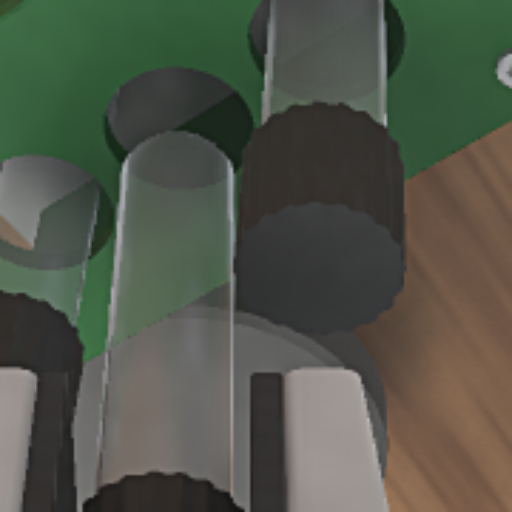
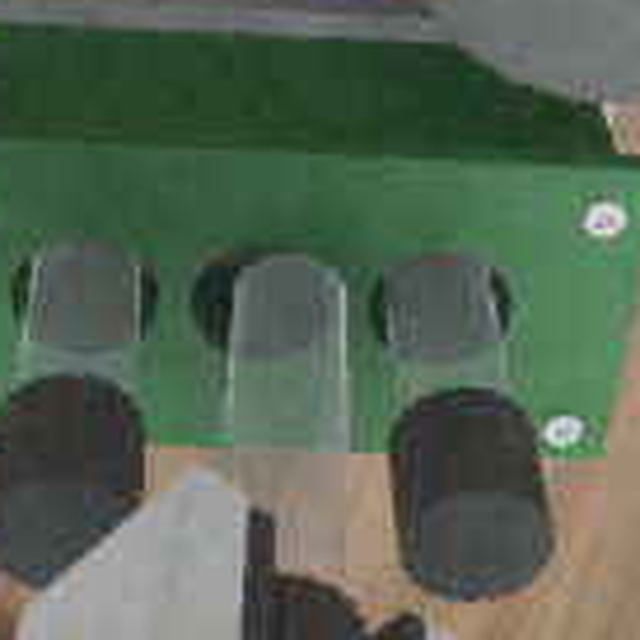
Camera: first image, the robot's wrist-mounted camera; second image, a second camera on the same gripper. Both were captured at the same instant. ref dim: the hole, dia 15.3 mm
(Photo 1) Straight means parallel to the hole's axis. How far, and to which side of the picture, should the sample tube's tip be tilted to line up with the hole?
3.2° to the right

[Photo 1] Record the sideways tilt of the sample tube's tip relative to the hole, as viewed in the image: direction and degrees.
Left, 3.2°

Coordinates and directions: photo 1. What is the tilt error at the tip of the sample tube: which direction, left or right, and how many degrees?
Left, 3.2°

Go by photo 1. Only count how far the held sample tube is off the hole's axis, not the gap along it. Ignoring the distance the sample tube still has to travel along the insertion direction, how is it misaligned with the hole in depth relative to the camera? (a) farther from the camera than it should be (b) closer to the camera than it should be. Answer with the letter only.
a

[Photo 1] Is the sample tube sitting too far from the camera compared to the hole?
Yes
